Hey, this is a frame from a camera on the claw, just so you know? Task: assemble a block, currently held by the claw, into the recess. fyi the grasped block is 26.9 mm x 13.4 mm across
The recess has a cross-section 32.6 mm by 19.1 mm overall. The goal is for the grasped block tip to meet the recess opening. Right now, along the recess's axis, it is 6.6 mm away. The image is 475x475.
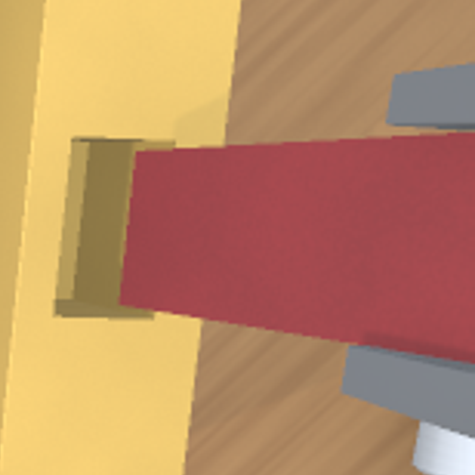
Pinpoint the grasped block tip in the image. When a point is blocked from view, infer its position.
[161, 230]

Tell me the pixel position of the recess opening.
[113, 229]

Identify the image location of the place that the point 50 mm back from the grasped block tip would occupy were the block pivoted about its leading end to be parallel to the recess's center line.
[438, 263]

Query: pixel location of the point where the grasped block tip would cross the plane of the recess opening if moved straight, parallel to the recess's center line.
[136, 227]

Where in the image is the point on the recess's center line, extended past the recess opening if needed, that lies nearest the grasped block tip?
[138, 232]

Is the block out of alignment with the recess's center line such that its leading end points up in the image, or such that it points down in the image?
Down

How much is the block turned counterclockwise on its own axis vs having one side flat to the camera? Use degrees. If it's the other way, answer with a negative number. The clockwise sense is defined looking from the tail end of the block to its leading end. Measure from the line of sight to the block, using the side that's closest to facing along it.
-0.7

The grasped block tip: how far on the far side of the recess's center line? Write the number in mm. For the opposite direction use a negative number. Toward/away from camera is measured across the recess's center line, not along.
4.1

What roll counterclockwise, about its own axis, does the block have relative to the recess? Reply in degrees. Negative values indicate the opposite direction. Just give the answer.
-1.6

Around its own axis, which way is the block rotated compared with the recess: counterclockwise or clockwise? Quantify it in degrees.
Clockwise, 1.6 degrees

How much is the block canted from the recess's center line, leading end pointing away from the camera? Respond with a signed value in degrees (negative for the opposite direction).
-0.9

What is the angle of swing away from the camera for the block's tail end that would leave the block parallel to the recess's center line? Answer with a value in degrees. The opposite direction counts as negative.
-0.9

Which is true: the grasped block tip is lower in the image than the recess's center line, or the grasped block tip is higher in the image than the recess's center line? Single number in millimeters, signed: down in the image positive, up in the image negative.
-0.8

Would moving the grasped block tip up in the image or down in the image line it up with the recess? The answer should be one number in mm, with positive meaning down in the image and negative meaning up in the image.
0.8
